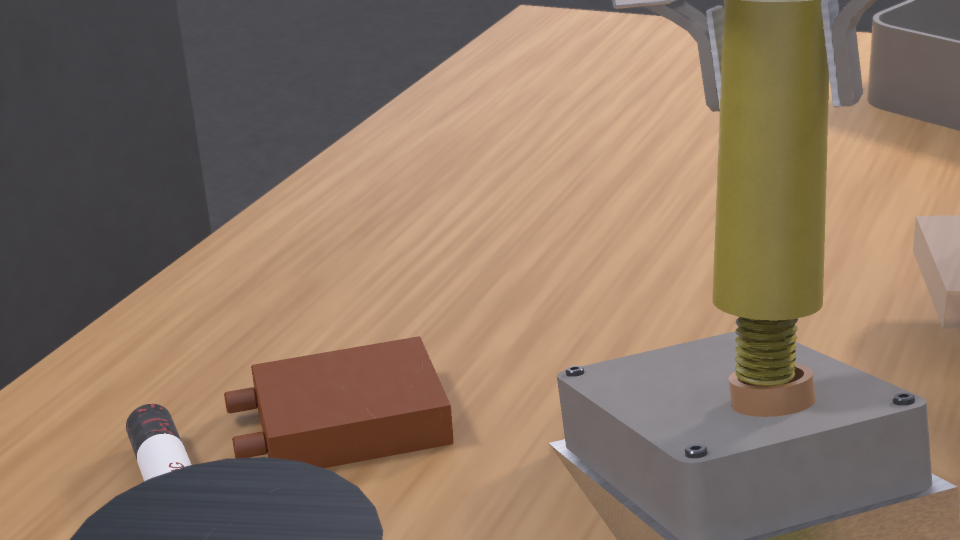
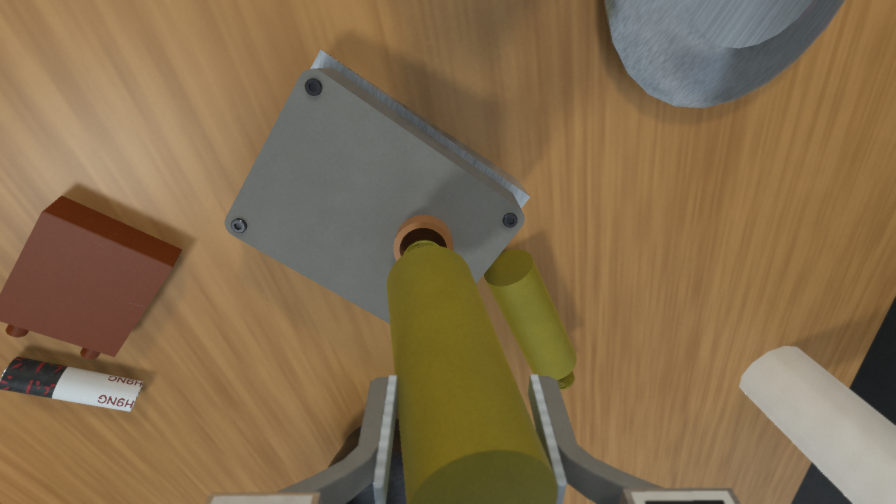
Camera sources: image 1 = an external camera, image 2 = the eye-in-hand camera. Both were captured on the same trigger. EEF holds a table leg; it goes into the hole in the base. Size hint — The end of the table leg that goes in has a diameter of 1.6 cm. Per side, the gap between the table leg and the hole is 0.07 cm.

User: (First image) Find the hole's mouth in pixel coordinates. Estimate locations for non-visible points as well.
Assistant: (770, 375)

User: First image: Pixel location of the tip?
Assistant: (764, 375)

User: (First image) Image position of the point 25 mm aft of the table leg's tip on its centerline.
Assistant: (767, 284)

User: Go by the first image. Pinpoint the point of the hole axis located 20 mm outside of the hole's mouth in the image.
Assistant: (763, 302)

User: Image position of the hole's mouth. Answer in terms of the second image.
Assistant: (423, 250)

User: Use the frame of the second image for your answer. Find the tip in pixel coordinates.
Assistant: (423, 259)

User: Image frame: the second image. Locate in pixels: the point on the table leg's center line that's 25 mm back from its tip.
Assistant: (431, 292)

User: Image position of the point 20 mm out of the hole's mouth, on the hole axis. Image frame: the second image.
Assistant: (421, 274)

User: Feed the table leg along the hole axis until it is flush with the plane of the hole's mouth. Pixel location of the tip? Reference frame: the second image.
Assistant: (423, 257)

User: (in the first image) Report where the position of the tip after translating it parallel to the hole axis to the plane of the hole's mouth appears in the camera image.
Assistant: (765, 379)

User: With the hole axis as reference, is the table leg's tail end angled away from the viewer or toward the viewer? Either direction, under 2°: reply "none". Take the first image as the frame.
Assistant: toward

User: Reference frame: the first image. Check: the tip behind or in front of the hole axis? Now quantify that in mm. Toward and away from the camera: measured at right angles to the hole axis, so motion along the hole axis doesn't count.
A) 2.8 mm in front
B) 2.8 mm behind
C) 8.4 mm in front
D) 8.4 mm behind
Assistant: A

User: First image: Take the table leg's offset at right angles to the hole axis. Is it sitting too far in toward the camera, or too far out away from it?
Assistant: Too far in toward the camera

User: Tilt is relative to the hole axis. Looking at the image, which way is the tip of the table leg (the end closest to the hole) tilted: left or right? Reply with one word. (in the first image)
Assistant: left

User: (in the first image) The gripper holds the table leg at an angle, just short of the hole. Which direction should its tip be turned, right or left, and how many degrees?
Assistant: Right, 6.8 degrees

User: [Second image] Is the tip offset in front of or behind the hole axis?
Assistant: behind

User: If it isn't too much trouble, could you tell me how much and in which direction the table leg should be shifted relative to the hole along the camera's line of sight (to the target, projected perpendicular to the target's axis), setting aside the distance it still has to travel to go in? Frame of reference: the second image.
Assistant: 3.1 mm toward the camera

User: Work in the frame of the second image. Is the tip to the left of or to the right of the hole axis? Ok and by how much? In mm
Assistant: 0.4 mm right
